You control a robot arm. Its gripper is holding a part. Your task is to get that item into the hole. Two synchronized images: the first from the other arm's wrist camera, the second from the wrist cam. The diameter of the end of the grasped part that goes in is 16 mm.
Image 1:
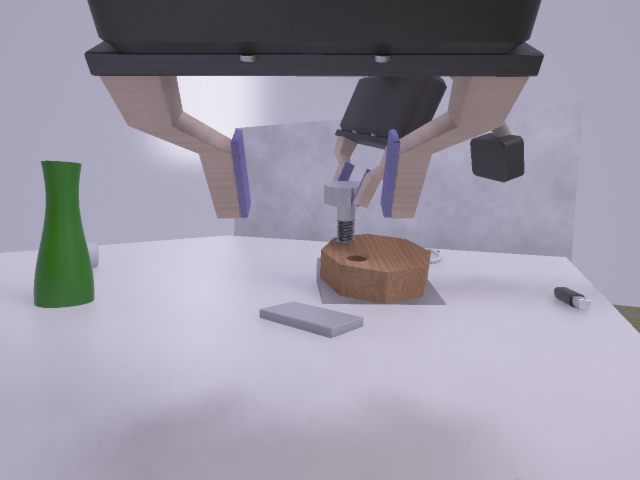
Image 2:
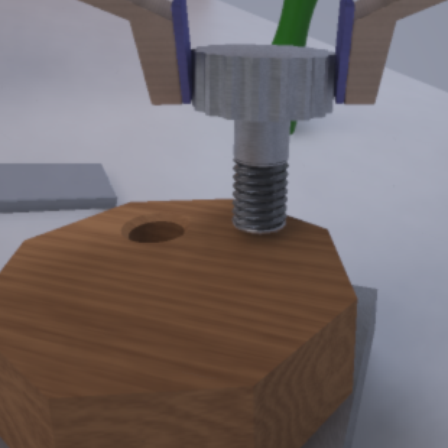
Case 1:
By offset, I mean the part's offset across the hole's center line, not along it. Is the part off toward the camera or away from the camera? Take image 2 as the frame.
toward the camera
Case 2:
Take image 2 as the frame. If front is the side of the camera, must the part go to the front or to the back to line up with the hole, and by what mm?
To the back, 7.6 mm.
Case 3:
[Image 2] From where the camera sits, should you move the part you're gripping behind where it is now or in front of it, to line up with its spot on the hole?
Behind
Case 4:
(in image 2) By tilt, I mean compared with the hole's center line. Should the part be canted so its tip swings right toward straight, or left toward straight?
Right
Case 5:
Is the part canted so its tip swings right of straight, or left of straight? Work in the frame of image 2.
Left
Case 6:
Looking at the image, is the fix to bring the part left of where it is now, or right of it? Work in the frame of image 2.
The fix is to bring it left.
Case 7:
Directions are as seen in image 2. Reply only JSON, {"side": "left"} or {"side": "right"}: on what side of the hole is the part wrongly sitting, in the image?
{"side": "right"}
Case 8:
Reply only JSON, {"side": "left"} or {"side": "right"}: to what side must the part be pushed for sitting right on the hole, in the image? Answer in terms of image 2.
{"side": "left"}
